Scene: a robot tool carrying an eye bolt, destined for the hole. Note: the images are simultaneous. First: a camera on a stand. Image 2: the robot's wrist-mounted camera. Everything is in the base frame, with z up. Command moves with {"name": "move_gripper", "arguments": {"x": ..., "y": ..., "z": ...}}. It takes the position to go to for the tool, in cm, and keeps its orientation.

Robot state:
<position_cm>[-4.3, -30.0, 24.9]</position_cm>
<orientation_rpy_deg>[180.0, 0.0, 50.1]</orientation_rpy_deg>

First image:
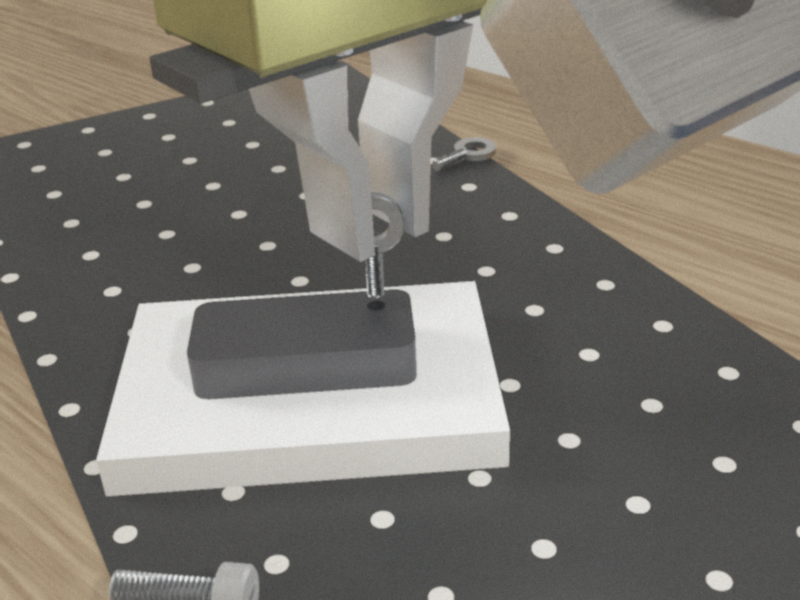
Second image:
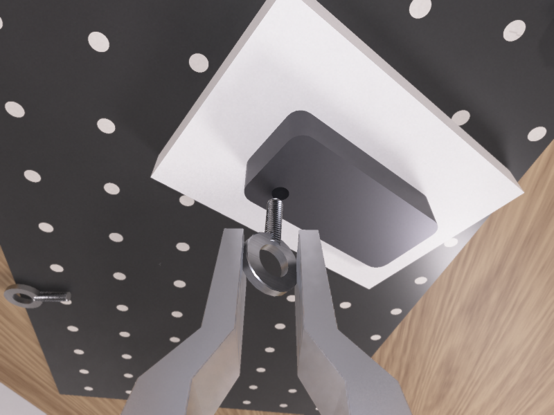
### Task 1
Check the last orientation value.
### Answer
[180.0, 0.0, 50.1]

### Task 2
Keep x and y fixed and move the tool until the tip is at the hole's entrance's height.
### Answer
{"name": "move_gripper", "arguments": {"x": -4.3, "y": -30.0, "z": 24.7}}
